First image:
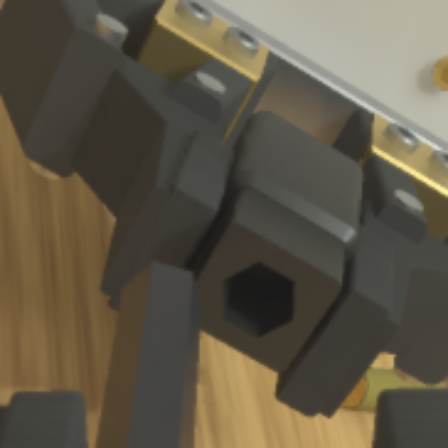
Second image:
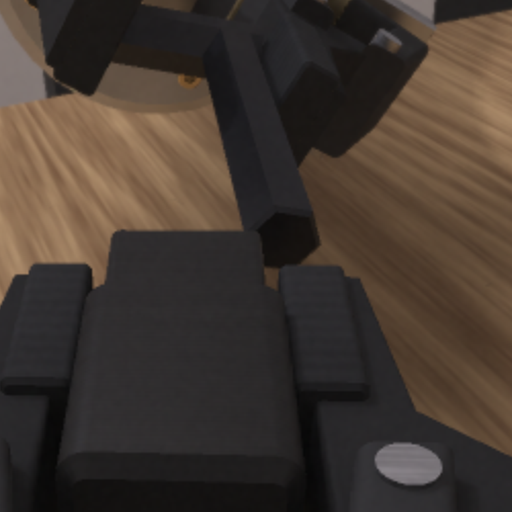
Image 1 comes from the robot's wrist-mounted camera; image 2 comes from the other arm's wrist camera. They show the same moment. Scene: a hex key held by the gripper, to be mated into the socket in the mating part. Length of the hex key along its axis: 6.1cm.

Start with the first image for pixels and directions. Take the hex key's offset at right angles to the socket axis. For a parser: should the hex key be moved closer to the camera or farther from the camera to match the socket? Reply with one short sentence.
It should be moved farther from the camera.
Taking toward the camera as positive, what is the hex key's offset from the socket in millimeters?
3 mm
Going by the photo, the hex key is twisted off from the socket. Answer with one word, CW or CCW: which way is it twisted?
CCW
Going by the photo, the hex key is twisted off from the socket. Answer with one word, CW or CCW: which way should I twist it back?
CW
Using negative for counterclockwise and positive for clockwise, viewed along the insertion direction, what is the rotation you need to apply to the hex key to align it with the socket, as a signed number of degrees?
+12°
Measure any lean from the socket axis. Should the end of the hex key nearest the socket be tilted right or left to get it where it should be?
right
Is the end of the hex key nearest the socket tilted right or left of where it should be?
left
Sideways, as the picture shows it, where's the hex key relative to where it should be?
Too far left
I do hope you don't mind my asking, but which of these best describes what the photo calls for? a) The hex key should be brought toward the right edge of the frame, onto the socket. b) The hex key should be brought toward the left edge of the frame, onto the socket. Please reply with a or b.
a
